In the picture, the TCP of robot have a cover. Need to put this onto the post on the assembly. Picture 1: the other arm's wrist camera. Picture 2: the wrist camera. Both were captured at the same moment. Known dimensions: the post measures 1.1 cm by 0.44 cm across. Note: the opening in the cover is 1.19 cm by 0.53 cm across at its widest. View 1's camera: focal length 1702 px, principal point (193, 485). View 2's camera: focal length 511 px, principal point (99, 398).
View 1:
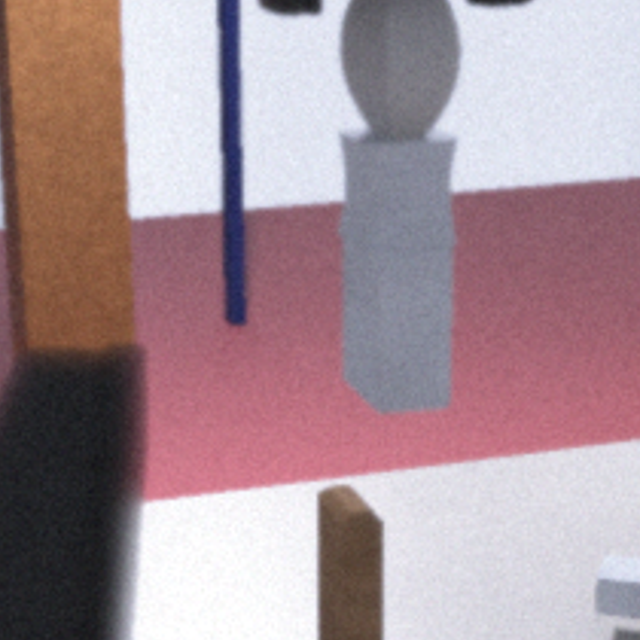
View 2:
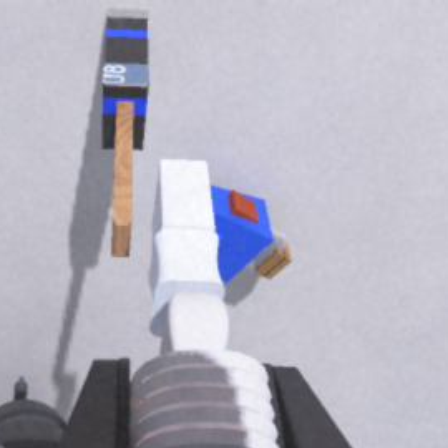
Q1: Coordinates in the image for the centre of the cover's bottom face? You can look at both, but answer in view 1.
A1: (394, 394)
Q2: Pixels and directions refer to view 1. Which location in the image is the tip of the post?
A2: (349, 497)
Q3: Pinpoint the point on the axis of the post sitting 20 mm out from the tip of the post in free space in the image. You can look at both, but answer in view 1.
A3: (349, 315)
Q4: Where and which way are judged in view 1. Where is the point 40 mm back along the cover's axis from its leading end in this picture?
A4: (397, 39)
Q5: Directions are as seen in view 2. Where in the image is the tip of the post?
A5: (121, 241)
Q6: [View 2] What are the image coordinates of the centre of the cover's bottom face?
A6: (177, 196)
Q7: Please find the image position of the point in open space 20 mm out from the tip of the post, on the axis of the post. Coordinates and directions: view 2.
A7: (119, 306)
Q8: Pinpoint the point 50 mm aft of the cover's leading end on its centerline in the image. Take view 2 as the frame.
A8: (192, 418)
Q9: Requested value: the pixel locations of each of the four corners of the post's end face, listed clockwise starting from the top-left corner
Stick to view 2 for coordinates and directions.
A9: (117, 225), (127, 225), (124, 256), (115, 256)
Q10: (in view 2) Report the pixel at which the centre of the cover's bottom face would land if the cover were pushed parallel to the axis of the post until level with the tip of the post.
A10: (176, 176)
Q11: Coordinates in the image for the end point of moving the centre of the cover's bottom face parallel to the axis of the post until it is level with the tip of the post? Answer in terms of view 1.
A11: (394, 444)
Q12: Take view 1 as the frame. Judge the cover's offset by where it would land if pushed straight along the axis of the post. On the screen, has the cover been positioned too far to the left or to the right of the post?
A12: It has been positioned too far to the right.
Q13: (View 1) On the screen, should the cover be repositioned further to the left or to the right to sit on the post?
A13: It should be repositioned further to the left.
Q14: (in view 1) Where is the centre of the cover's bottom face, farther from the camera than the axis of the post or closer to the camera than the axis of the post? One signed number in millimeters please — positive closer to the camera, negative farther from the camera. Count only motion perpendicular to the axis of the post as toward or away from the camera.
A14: -19.0
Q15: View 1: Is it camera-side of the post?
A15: No.
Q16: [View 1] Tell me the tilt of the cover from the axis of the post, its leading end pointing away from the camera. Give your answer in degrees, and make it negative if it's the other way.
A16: 0
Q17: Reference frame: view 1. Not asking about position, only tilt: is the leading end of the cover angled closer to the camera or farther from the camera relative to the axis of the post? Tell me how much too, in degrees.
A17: 0 degrees
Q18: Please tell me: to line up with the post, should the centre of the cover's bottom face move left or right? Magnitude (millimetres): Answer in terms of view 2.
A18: left, 11.9 mm
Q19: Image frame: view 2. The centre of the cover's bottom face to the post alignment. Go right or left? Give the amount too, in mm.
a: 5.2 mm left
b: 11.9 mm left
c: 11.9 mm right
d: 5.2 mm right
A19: b
